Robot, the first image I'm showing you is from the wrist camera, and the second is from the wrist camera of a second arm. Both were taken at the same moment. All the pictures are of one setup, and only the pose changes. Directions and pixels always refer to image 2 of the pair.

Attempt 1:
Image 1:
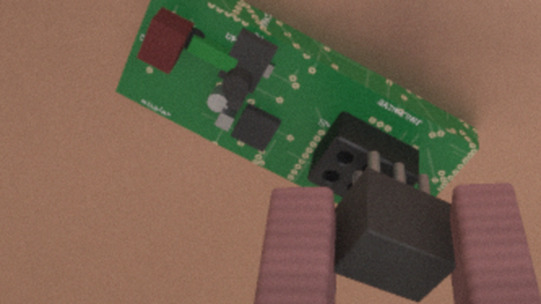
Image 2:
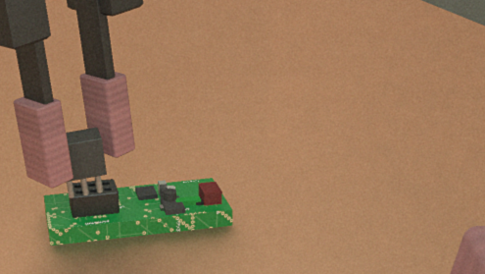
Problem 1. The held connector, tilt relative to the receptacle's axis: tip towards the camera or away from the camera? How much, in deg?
away, 1 degree
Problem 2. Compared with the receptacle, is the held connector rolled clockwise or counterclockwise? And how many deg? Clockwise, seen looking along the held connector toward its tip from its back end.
0 degrees
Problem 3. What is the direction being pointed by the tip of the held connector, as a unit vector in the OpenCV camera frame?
[0.14, 0.91, 0.39]
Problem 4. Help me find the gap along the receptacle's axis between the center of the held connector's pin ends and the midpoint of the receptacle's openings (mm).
1 mm

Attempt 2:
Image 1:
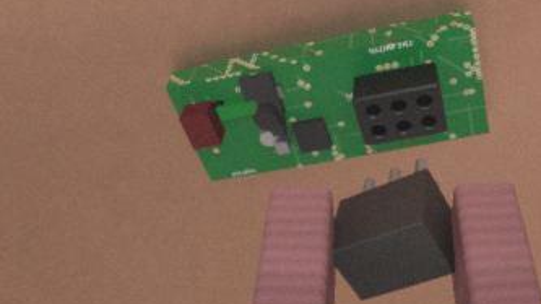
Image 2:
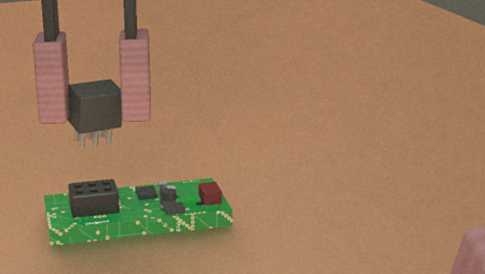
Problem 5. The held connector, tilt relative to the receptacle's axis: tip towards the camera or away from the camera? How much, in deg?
away, 8 degrees
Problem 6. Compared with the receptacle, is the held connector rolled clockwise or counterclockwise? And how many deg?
counterclockwise, 17 degrees
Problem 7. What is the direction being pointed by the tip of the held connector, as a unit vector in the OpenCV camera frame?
[-0.07, 0.86, 0.50]
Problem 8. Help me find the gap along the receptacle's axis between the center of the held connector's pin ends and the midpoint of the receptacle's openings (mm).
17 mm

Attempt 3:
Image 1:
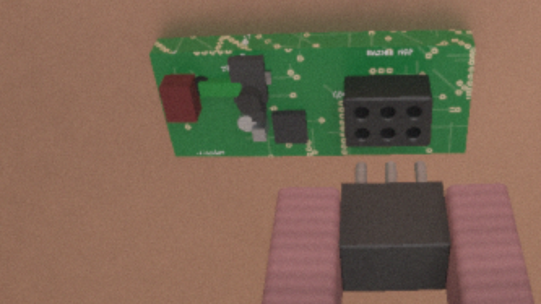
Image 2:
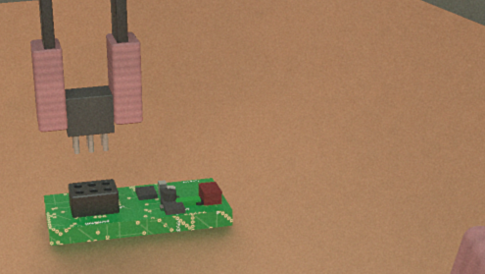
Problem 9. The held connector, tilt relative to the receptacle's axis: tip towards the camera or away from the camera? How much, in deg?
0 degrees
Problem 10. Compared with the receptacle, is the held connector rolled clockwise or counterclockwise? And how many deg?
0 degrees
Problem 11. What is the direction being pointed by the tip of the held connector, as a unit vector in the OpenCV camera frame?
[0.05, 0.92, 0.38]
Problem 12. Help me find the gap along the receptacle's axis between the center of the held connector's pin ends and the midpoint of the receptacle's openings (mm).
15 mm

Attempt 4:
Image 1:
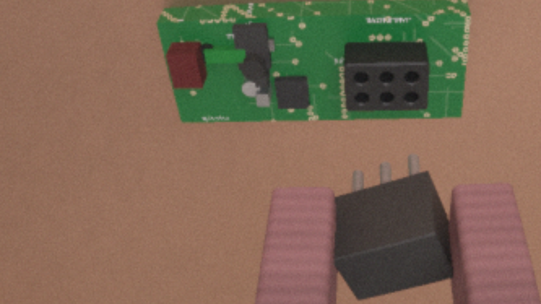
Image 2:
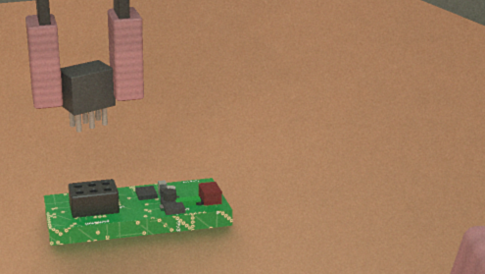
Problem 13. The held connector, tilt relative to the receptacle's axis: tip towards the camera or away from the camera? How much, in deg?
away, 3 degrees
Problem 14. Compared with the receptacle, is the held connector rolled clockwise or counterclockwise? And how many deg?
counterclockwise, 20 degrees
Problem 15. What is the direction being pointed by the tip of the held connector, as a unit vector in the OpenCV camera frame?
[0.05, 0.91, 0.42]
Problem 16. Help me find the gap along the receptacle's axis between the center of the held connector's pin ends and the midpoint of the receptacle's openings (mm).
23 mm

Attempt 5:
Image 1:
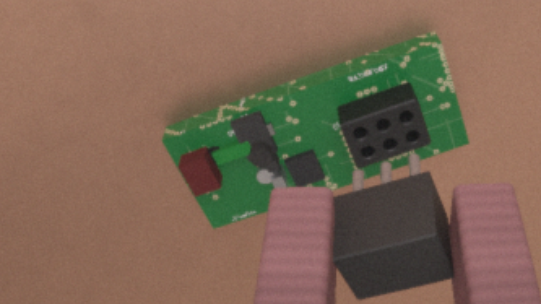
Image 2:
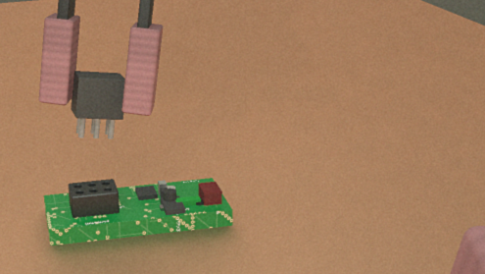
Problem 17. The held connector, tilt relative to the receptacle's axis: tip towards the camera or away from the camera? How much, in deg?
towards, 6 degrees
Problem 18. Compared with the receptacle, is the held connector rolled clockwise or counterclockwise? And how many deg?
counterclockwise, 3 degrees
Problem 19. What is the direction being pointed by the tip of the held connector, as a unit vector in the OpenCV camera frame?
[-0.09, 0.96, 0.28]
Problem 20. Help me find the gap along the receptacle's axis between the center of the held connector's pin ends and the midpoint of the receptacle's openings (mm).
22 mm
